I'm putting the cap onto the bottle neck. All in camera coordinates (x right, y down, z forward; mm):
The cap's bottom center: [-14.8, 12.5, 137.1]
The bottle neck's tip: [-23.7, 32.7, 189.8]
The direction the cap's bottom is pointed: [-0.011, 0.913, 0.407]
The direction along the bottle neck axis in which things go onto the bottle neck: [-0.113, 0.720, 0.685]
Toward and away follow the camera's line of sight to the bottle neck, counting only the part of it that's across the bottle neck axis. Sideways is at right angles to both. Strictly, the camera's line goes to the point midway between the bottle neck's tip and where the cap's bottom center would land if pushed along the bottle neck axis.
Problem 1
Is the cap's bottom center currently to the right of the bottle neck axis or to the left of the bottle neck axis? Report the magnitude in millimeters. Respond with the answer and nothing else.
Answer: right, 2 mm

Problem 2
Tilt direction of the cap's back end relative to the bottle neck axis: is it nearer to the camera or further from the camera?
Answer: further

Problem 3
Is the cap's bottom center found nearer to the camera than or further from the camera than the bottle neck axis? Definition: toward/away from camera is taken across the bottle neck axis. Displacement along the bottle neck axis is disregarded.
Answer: nearer

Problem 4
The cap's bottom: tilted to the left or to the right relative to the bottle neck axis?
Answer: right
